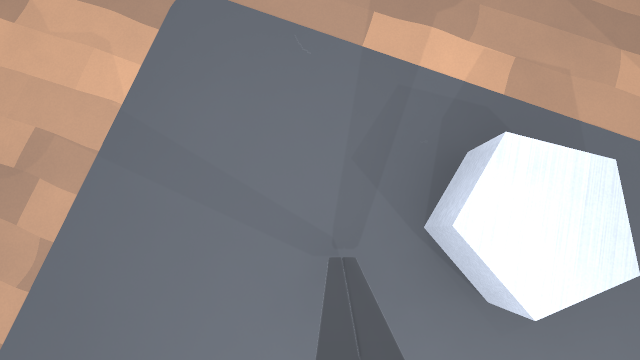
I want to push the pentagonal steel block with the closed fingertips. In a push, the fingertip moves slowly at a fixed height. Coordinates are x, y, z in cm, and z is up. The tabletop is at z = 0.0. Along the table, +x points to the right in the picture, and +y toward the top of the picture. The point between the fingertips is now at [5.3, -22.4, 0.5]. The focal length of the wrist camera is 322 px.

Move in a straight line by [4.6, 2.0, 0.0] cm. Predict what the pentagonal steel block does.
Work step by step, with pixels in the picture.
The push goes from [341, 262] to [458, 209].
In the picture, it goes mostly right.
The center of mass is at [522, 221]. Projected to the push's height, it's at [509, 222].
The push's line passes above the center of mass.
Pushing right, above the center of mass, turns it clockwise.
Answer: It slides, and turns clockwise by about 15° (seen from above).
